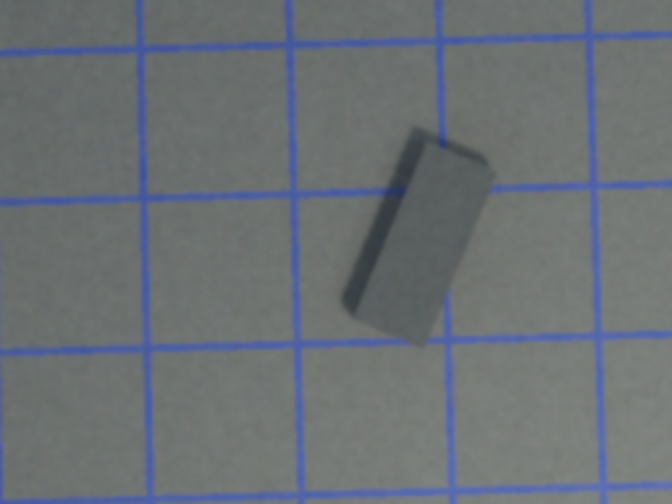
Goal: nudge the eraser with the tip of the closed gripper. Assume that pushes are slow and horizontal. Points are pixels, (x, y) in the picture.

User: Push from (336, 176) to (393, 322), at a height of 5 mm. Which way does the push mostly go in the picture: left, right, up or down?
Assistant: down

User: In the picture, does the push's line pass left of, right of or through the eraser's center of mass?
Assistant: Left of it

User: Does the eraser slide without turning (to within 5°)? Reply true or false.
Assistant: false
